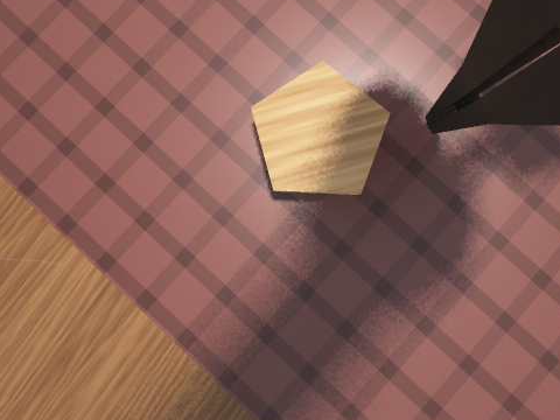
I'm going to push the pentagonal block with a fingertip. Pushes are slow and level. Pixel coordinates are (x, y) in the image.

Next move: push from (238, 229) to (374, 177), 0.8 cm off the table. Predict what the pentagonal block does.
It slides, and turns counterclockwise by about 20° (seen from above).

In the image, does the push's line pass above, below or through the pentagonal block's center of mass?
Below it

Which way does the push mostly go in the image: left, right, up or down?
right
